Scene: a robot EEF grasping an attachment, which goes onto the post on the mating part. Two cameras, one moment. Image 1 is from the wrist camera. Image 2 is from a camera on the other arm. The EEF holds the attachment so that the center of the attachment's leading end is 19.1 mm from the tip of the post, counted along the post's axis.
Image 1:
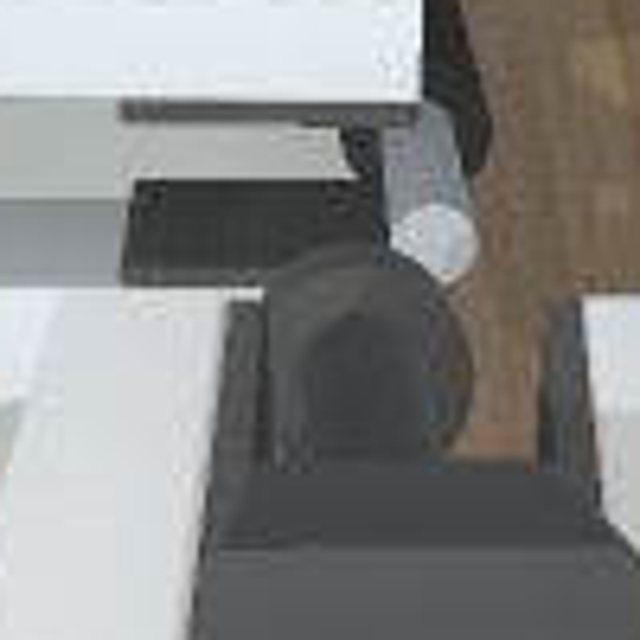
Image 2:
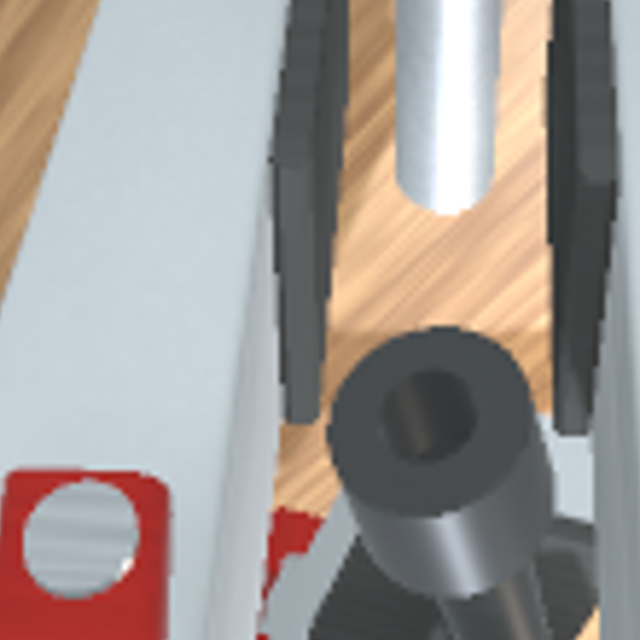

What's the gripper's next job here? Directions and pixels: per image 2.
Swing the attachment's rear end 13 degrees to the left, pivoting on its leading end. Move the attachment 1 mm to the right and 7 mm further from the camera. Then push it straight on.
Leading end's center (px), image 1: [354, 346]
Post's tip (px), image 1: [434, 245]
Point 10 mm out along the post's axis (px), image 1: [442, 292]
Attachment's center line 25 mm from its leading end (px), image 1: [370, 433]
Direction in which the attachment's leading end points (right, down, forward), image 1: [-0.02, -0.07, 1.00]
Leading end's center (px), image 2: [428, 415]
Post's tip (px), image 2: [444, 172]
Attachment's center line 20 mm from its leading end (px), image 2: [477, 558]
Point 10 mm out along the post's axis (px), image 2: [441, 260]
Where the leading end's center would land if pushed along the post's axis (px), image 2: [433, 252]
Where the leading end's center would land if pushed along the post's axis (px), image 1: [349, 249]
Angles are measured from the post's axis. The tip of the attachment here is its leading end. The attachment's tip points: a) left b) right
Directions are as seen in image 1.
a
